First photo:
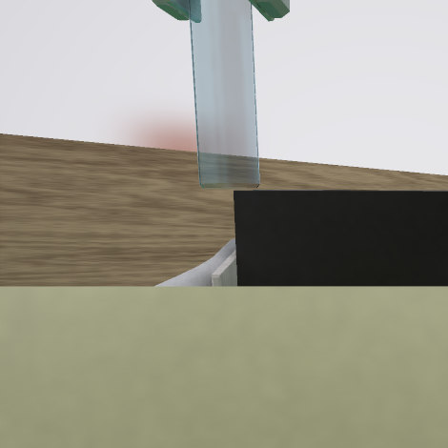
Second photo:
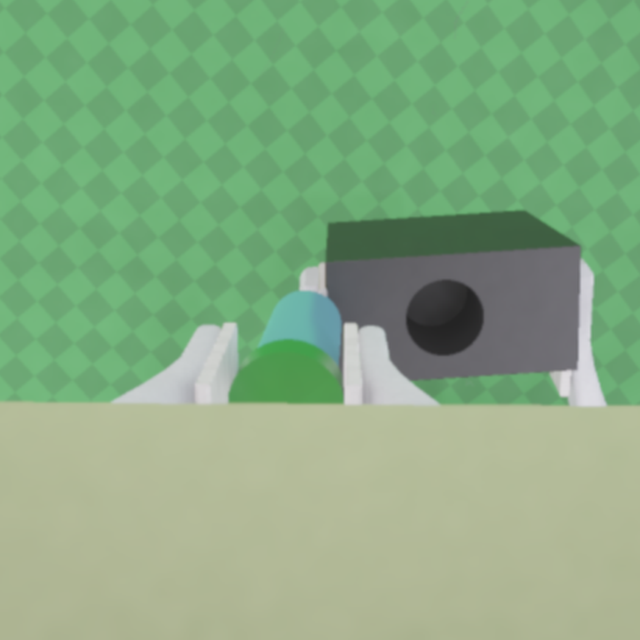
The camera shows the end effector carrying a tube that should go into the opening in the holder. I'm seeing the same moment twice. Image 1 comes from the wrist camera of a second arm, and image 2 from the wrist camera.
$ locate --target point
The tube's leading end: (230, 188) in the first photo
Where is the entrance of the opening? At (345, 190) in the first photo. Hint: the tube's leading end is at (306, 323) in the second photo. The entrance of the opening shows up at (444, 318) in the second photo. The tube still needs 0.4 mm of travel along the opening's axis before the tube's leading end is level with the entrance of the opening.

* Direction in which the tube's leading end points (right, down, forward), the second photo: [0.01, -0.29, 0.96]
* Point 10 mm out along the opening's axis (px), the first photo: (345, 148)
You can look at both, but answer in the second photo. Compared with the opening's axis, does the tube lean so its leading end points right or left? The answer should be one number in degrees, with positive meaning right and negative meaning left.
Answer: 1
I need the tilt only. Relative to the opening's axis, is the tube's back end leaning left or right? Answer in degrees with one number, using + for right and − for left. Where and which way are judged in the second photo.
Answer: -1
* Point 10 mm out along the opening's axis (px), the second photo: (450, 330)
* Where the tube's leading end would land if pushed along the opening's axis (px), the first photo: (230, 189)
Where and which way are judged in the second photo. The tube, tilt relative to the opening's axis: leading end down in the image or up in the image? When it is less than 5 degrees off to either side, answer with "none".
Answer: none
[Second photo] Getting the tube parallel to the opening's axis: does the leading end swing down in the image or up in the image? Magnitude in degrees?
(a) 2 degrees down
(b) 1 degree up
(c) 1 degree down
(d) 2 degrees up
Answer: d
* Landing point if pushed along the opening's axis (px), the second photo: (306, 323)
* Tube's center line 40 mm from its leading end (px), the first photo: (221, 19)
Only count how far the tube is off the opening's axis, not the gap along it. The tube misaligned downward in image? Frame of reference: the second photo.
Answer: Yes
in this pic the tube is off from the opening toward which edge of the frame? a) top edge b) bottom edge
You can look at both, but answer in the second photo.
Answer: b
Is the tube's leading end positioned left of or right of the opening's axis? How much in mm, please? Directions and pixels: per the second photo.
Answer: Left, 28.9 mm
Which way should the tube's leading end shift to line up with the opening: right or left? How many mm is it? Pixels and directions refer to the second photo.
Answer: Right, 28.9 mm
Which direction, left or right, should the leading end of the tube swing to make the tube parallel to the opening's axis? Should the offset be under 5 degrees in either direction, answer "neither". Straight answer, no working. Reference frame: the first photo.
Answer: neither
